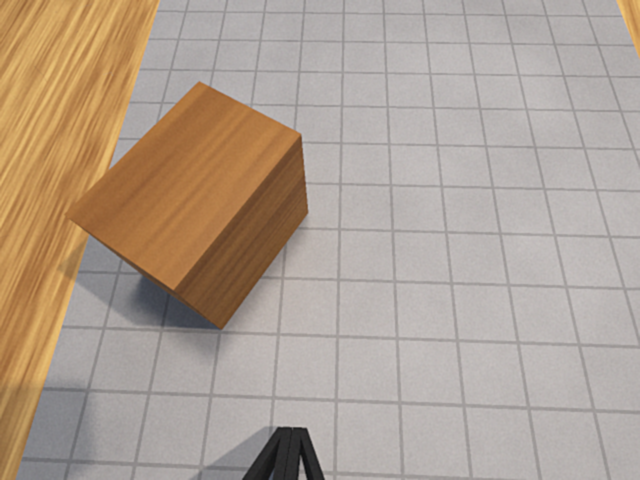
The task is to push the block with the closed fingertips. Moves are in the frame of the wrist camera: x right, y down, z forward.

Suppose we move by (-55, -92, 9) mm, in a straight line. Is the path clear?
No.

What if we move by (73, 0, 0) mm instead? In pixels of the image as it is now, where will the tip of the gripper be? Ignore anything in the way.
(542, 435)

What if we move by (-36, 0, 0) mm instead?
(169, 435)
